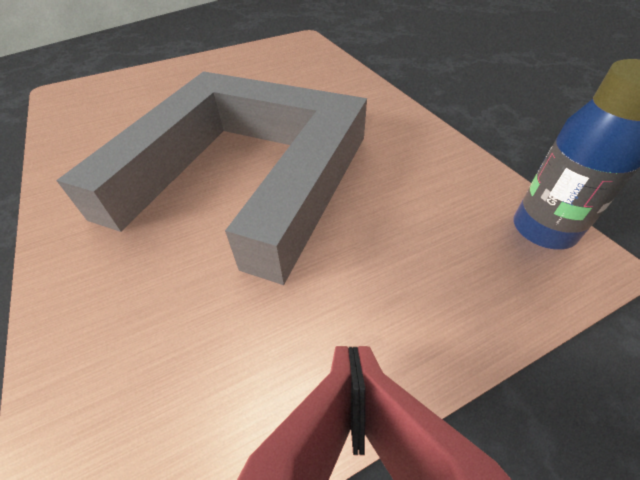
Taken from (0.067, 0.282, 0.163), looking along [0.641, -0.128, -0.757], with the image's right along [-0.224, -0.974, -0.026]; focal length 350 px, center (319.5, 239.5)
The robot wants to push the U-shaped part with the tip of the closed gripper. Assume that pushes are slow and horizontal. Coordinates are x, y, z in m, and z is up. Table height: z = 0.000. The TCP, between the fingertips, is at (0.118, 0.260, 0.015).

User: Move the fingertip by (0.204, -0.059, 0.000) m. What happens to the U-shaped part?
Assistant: It slides, and turns counterclockwise by about 10° (seen from above).

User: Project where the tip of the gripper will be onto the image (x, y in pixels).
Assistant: (351, 110)

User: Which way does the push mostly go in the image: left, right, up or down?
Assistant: up

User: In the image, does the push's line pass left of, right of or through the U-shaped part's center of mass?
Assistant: Right of it

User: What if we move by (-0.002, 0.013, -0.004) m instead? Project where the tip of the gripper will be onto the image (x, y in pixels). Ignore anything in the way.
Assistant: (323, 387)
